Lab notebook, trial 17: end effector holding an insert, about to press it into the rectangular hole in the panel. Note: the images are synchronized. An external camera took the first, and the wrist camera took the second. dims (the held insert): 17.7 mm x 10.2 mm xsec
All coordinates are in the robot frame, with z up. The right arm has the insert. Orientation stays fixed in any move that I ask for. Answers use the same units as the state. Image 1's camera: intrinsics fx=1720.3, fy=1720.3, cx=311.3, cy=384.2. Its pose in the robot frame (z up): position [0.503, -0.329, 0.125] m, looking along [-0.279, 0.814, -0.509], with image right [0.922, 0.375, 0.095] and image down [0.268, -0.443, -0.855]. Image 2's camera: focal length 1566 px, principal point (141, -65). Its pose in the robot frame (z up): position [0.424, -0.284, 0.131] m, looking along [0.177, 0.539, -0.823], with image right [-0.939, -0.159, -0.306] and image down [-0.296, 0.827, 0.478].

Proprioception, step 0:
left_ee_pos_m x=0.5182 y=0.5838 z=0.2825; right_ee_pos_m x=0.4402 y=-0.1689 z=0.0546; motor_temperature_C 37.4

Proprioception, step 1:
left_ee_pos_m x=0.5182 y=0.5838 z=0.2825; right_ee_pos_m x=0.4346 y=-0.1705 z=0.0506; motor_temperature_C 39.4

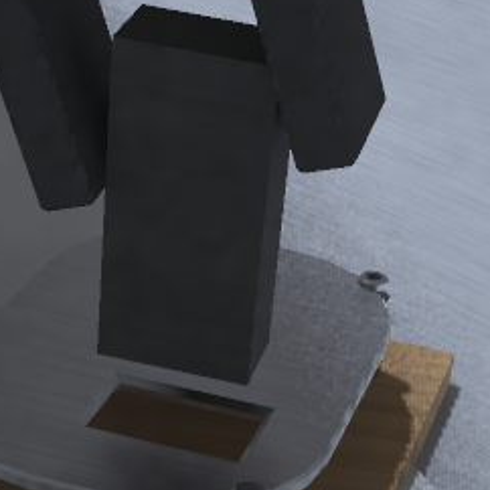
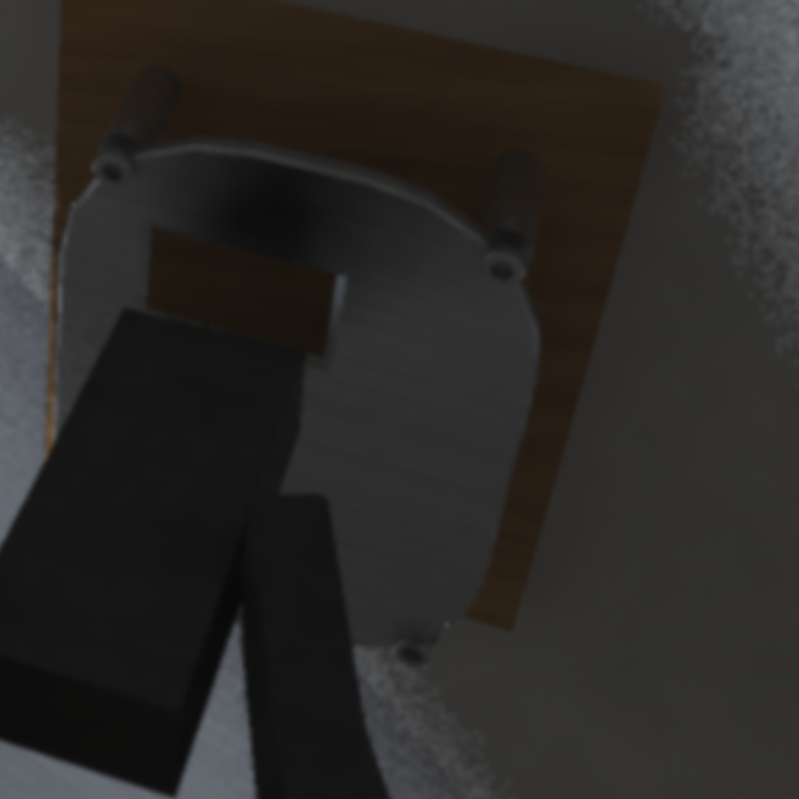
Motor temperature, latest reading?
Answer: 39.4 C
